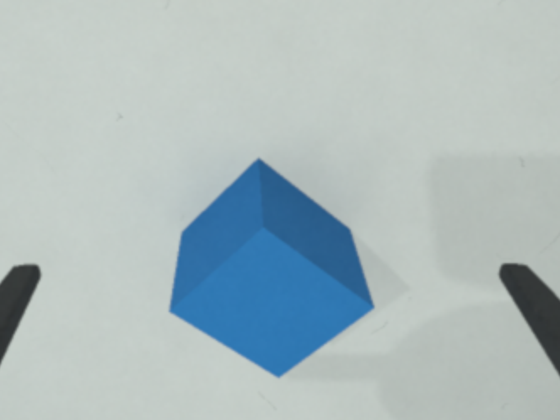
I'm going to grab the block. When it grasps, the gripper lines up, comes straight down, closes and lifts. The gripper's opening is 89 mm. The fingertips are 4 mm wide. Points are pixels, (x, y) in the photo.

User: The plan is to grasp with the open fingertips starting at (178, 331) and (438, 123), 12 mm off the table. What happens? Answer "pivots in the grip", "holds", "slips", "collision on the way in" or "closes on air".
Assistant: holds
